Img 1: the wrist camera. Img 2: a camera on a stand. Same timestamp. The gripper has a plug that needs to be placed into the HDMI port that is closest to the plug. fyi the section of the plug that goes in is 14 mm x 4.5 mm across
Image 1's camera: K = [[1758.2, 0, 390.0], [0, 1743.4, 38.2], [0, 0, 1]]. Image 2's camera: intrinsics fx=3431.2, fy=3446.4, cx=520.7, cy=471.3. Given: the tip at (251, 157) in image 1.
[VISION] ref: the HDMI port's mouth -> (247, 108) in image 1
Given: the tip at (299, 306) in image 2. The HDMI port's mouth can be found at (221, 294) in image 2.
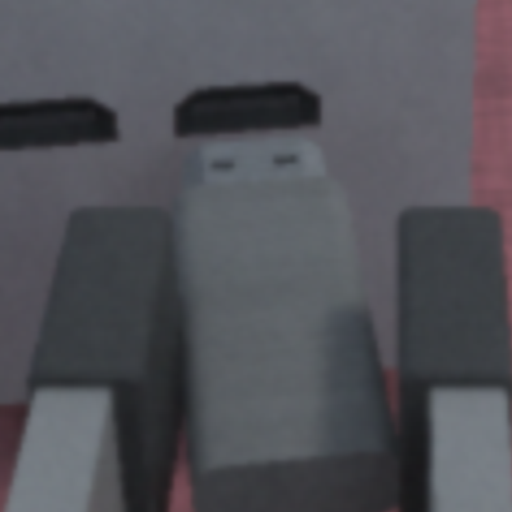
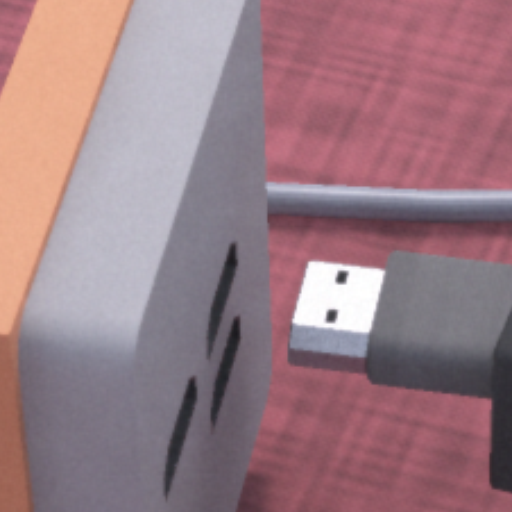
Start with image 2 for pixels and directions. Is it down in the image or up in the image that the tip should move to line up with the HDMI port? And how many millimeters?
0 mm
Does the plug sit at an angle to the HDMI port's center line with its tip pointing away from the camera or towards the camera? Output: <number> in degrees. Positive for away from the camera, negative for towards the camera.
0
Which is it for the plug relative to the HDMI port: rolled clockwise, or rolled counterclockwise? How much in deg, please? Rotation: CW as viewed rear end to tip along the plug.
0 deg
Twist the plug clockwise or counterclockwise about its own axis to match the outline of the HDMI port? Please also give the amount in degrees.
0 deg
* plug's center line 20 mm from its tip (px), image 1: (268, 282)
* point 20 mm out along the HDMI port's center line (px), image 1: (262, 223)
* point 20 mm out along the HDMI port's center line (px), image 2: (398, 317)
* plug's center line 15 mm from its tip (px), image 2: (432, 322)
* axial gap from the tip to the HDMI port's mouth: 9 mm
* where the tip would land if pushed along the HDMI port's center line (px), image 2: (221, 295)
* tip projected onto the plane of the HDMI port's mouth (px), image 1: (245, 108)
